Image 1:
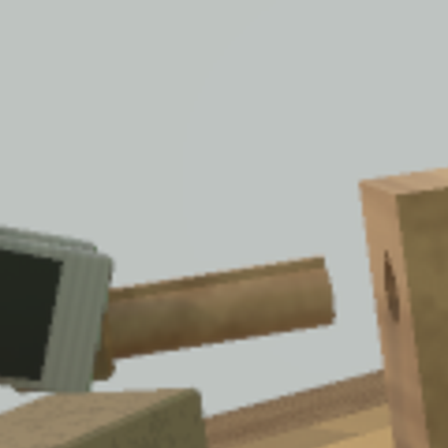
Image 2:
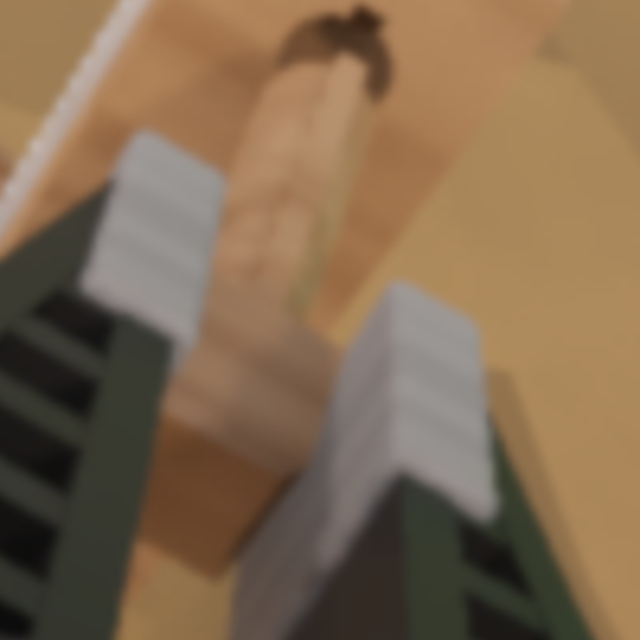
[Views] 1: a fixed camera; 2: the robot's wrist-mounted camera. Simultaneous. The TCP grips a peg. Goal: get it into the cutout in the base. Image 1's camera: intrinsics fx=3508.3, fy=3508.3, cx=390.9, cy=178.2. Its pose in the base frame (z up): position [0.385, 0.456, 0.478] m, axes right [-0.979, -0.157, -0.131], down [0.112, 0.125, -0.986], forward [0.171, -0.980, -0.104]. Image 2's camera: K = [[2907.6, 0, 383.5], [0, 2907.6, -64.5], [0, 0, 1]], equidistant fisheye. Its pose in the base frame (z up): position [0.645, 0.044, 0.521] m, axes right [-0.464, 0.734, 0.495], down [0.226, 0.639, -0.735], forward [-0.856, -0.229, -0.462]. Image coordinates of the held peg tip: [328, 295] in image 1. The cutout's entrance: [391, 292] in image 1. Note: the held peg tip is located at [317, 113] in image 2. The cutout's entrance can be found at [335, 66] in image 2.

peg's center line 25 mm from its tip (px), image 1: [143, 324]
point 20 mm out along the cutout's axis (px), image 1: [245, 315]
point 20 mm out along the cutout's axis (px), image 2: [281, 209]
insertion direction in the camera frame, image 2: [0.17, -0.44, 0.88]
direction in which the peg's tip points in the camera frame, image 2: [0.17, -0.44, 0.88]
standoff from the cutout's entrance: 9 mm
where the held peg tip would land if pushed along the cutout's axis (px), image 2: [339, 55]
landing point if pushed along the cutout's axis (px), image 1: [390, 285]
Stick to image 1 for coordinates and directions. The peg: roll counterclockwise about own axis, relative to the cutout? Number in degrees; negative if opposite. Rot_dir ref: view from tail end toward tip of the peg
0
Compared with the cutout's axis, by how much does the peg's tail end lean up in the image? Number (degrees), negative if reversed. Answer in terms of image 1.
0
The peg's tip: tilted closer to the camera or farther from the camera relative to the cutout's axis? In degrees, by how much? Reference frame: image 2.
0 deg
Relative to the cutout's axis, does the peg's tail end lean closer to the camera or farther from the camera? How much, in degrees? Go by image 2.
0 deg
